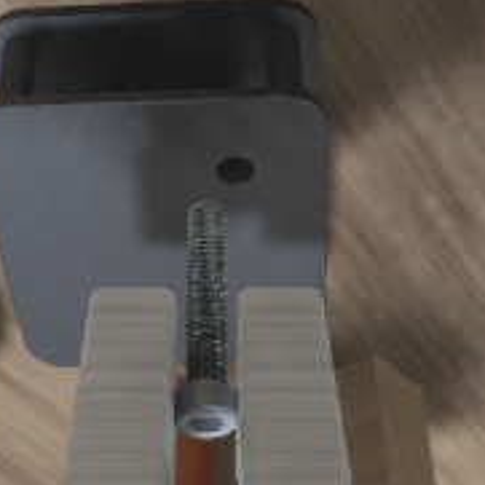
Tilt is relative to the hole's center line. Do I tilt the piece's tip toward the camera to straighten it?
No.
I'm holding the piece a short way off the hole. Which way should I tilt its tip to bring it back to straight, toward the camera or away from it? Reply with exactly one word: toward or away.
away
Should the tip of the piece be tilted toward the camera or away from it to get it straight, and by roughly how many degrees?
Away from the camera, 4°
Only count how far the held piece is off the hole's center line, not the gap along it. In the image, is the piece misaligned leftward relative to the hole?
Yes
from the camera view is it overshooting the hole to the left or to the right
to the left
